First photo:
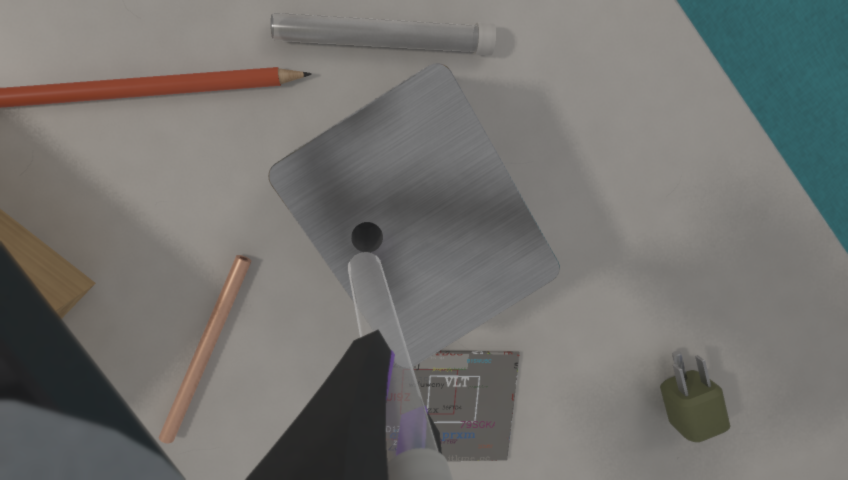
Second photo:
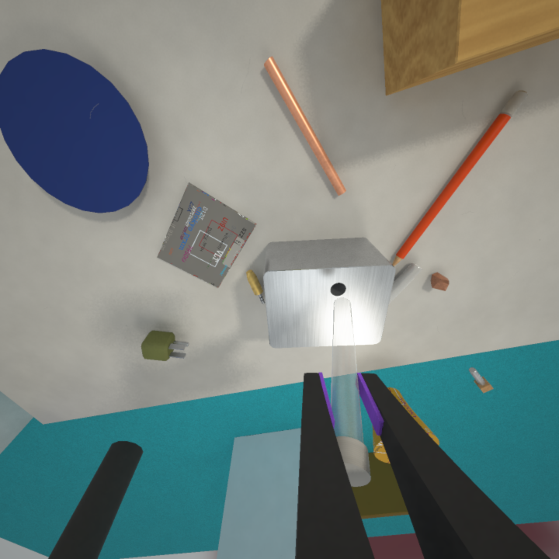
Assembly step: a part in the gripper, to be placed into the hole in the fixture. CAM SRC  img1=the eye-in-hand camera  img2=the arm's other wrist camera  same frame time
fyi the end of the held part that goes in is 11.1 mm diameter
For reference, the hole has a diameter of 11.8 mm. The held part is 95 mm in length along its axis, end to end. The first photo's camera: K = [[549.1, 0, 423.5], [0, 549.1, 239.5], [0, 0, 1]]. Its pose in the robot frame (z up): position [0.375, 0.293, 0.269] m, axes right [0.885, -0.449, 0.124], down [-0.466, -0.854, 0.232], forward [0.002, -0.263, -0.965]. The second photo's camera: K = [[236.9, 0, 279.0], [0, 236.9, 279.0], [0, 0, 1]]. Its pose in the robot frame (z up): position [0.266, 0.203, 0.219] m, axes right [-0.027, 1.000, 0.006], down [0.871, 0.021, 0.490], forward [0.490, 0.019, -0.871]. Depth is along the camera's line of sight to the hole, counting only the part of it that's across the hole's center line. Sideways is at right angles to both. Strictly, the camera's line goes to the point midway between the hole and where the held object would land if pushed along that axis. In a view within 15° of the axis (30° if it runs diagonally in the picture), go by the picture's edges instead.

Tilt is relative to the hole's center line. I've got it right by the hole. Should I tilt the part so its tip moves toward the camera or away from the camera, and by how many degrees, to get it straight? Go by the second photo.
Tip toward the camera, 6°
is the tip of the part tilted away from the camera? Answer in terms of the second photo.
yes
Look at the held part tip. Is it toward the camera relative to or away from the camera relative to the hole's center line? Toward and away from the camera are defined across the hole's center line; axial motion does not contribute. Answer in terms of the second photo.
Toward
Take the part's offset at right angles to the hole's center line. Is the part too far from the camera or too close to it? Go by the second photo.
Too close to the camera, by 4.4 mm.
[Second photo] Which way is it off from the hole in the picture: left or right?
Left
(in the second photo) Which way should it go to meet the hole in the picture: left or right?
Right
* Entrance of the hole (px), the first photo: (367, 237)
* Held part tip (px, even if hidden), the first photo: (364, 265)
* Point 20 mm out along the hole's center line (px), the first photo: (368, 250)
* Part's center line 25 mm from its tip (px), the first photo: (373, 305)
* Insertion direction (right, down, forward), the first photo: [-0.12, -0.23, 0.96]
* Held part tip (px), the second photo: (342, 303)
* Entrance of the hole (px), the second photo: (338, 289)
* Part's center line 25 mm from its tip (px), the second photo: (342, 328)
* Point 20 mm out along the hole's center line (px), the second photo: (344, 305)
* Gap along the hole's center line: 23.2 mm
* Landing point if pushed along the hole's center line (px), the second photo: (334, 285)
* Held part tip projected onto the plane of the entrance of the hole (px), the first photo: (363, 248)
